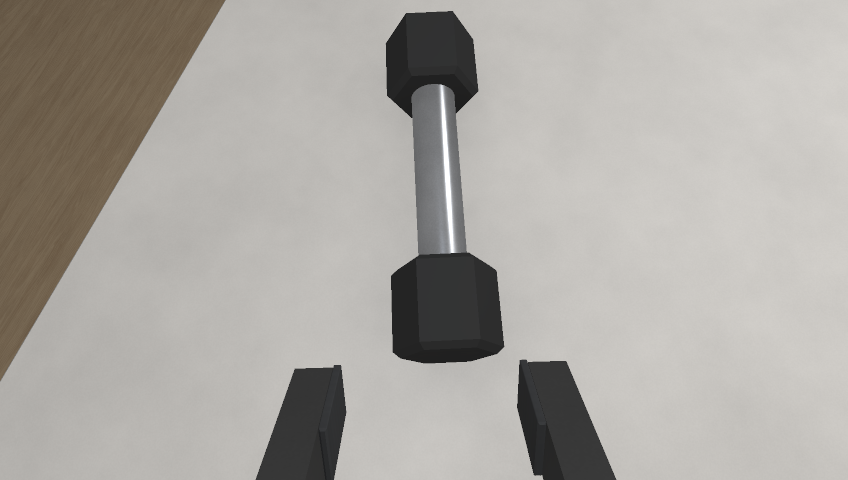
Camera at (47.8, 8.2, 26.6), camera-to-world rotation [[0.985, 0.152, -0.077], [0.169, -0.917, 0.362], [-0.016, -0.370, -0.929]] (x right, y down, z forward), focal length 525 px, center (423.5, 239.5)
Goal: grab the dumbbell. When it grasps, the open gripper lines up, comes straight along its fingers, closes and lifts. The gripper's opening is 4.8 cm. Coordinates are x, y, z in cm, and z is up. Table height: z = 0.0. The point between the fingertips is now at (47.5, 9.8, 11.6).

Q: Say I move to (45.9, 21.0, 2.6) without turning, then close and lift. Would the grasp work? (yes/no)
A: yes
